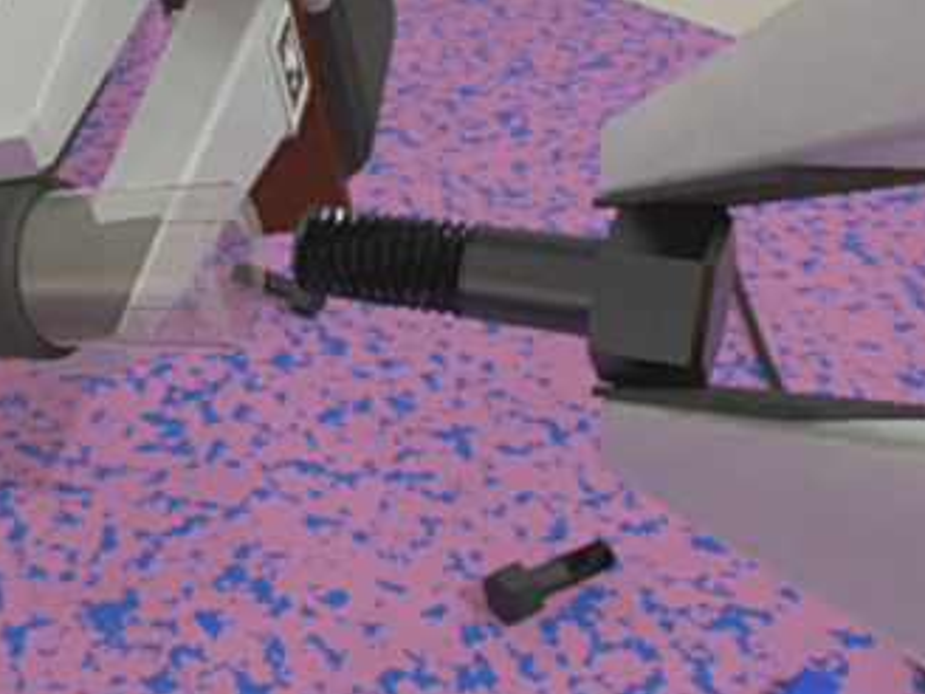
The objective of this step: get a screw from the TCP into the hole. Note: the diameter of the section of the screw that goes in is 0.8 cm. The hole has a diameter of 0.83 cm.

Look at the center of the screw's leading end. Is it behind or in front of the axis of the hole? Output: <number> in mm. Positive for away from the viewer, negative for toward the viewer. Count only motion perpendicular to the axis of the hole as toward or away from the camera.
-1.8
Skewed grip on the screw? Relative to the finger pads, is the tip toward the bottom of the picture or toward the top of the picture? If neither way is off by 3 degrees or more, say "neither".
Up
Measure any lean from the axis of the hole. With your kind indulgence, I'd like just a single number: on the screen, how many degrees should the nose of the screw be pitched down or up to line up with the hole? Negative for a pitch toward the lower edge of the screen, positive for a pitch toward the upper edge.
-8°
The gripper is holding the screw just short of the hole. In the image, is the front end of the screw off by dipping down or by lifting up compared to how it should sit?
up
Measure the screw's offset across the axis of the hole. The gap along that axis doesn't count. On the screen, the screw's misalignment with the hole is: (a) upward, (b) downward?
(a) upward
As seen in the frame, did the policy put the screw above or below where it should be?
Above
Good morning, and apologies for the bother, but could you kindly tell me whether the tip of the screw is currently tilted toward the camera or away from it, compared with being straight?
Away
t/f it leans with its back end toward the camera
true
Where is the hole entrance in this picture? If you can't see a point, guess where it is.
x=233, y=265
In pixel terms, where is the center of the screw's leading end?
x=309, y=249
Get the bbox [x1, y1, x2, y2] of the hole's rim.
[214, 219, 252, 310]
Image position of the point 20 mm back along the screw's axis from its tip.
x=544, y=280
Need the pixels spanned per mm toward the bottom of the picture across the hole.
11.0
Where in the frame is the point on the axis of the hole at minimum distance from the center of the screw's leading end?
x=317, y=263
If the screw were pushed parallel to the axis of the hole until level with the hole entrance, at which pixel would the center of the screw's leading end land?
x=225, y=251
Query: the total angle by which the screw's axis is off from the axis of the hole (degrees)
9 degrees
